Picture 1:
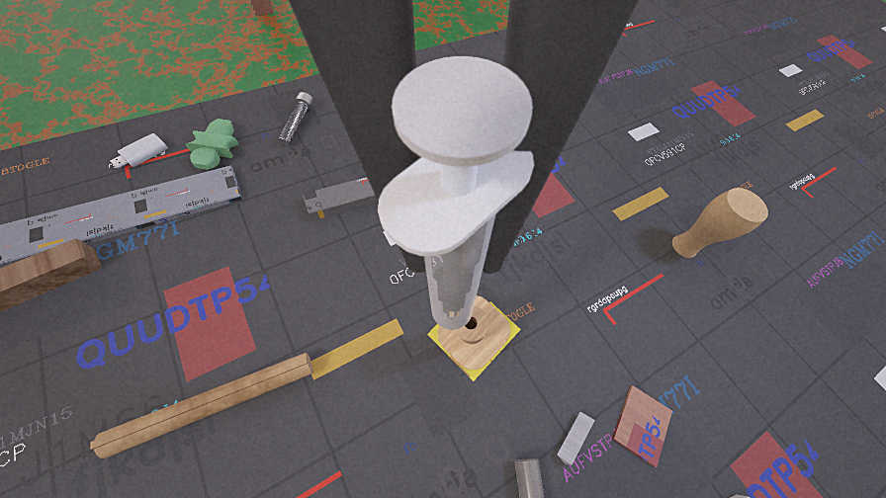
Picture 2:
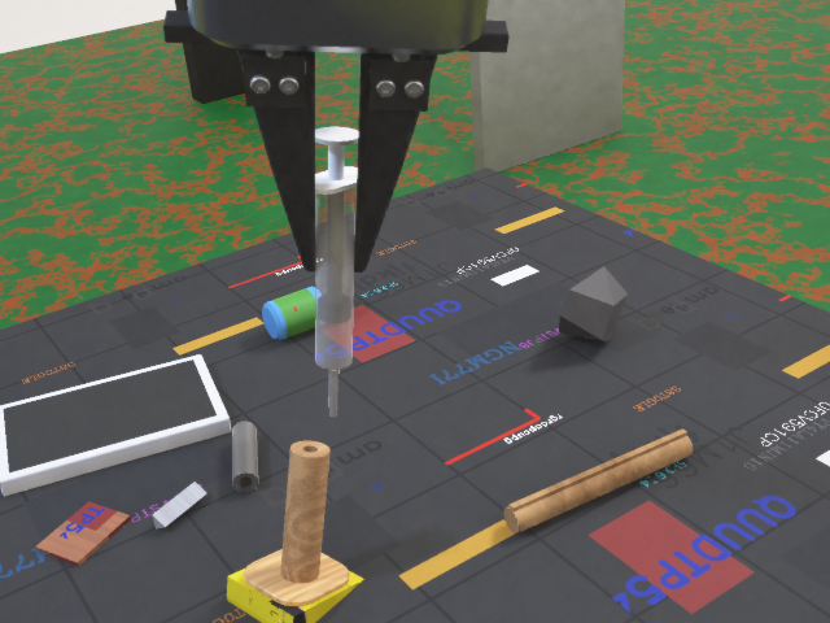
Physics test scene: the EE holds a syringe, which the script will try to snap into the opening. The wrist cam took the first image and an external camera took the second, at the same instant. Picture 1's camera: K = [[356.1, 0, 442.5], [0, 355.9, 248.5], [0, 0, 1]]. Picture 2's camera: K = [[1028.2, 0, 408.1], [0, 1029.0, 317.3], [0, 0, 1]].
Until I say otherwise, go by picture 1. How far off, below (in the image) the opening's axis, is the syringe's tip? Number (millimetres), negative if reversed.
2.2

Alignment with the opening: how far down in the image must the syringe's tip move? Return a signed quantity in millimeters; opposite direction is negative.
-2.2

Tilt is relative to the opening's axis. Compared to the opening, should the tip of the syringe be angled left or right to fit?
Right.

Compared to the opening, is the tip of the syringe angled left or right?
Left.

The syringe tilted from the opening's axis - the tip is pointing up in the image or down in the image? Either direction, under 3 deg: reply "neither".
down

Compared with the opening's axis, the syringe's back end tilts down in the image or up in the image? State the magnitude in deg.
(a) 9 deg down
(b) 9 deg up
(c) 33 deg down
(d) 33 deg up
b

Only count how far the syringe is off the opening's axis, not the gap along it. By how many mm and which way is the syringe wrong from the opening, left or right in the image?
7.4 mm left
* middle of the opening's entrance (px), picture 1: (470, 323)
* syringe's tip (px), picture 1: (451, 326)
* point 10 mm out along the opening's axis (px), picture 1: (470, 321)
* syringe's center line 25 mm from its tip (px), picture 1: (452, 307)
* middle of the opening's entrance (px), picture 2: (310, 449)
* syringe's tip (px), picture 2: (333, 414)
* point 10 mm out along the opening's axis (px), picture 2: (312, 424)
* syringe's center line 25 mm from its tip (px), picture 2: (333, 355)
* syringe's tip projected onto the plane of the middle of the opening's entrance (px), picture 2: (330, 447)
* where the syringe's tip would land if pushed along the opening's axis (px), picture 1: (453, 328)

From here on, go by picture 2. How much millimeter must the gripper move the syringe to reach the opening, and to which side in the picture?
7.3 mm to the left

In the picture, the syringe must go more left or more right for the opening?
More left
